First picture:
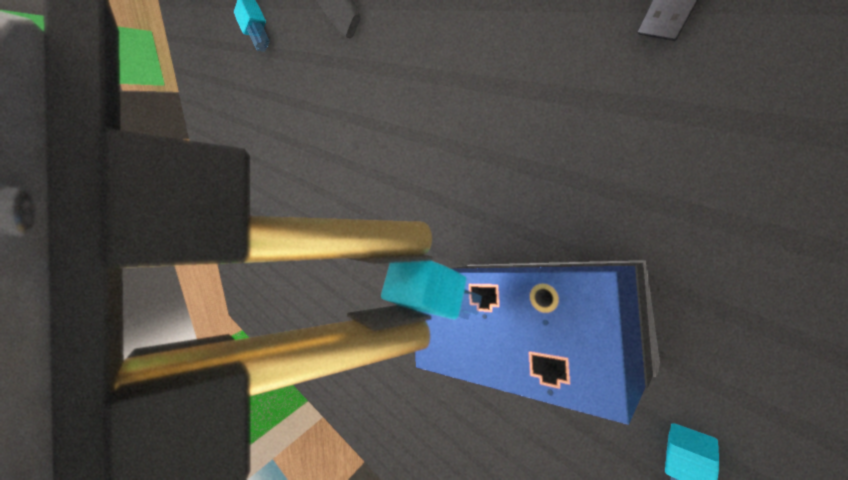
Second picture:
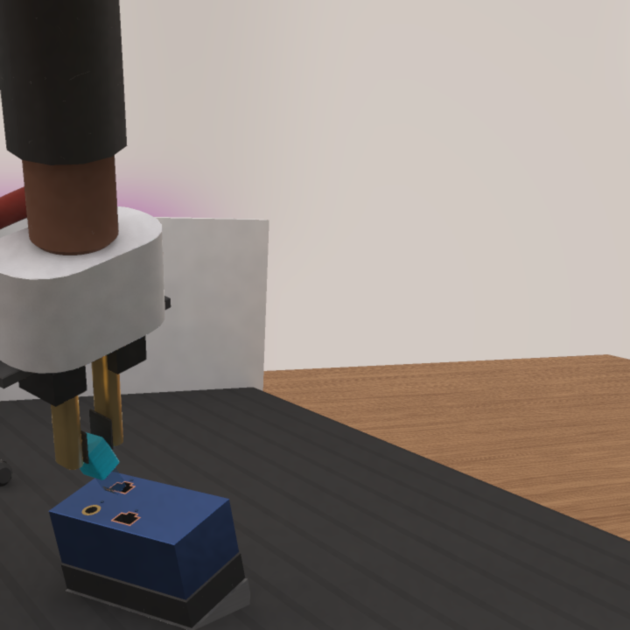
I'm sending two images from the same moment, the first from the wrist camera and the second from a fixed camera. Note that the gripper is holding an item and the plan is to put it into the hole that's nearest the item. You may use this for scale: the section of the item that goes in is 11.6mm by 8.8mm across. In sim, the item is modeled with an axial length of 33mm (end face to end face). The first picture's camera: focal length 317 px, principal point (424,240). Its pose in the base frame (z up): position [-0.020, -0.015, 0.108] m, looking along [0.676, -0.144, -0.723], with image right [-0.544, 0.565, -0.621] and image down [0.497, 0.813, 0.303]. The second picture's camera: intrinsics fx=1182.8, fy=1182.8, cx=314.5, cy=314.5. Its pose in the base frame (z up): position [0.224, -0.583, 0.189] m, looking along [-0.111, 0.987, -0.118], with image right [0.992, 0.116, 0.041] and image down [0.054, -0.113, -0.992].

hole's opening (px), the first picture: (483,295)
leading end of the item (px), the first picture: (465,303)
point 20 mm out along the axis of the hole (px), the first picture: (453,301)
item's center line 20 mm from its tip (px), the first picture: (432,290)
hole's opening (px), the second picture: (125,519)
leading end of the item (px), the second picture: (114,487)
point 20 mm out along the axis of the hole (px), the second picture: (118,485)
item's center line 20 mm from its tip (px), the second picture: (97,461)
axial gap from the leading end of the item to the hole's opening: 18 mm
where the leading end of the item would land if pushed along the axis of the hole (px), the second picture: (121,517)
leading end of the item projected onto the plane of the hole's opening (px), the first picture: (491,296)
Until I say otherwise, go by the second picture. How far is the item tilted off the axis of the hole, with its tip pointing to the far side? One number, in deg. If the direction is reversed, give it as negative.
+11
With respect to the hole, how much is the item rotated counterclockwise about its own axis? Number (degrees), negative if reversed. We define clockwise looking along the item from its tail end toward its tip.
-6
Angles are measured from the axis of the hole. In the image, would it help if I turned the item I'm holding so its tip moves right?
No
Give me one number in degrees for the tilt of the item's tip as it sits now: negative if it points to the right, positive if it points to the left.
-16°
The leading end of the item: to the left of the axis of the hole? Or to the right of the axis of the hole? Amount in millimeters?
left, 2 mm
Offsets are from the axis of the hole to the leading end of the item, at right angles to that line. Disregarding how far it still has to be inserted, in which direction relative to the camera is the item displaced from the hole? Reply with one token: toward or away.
away
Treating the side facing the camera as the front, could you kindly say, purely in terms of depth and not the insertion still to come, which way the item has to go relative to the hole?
Toward the front
